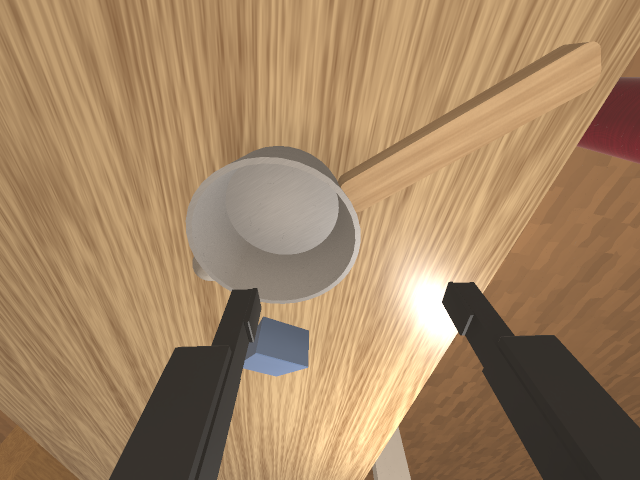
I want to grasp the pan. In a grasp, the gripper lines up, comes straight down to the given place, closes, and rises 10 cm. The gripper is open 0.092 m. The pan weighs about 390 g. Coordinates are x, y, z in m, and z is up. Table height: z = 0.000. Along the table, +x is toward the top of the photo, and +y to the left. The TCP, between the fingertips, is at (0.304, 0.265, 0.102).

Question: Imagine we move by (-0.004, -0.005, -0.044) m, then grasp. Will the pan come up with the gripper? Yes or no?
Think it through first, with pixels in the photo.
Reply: Open fingertips: (280, 253) and (422, 248)
Their height above the table: 0.058 m
Way in: clear.
Between the pads: nothing. They close 0.004 m short of it.
Answer: No
